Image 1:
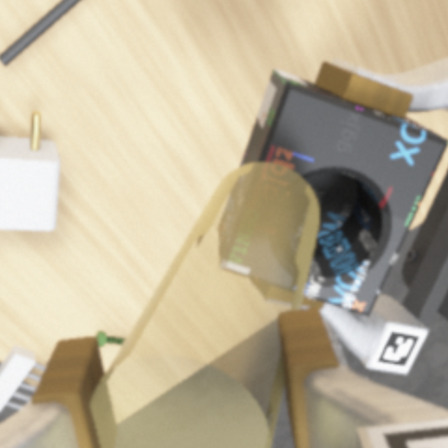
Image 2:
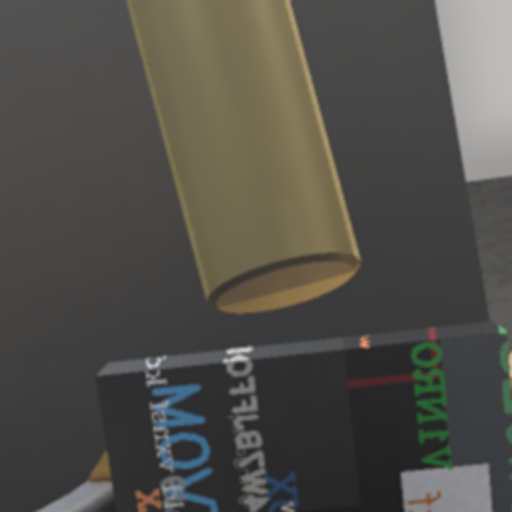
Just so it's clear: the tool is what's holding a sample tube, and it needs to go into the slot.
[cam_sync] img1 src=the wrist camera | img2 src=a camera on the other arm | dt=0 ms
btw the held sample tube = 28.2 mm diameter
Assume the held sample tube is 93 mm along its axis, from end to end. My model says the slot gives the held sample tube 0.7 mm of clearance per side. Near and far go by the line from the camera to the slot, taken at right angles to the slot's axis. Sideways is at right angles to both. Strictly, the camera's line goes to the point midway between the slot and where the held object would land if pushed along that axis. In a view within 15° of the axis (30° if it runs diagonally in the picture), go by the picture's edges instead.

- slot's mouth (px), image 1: [330, 229]
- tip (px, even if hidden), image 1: [264, 215]
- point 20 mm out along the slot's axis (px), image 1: [342, 251]
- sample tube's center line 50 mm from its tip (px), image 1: [229, 304]
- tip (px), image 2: [286, 289]
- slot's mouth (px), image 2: [277, 345]
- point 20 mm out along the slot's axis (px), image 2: [261, 211]
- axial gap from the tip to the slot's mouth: 10 mm
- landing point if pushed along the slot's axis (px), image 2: [292, 344]
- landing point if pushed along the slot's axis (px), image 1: [262, 205]
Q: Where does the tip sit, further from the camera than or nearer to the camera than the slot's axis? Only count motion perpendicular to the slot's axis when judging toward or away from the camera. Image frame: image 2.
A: further
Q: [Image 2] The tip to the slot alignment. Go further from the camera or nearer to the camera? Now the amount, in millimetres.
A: nearer, 20 mm
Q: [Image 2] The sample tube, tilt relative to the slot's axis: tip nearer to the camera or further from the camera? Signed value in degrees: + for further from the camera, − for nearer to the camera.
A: -10
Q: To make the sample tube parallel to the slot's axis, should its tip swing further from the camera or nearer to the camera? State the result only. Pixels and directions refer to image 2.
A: further
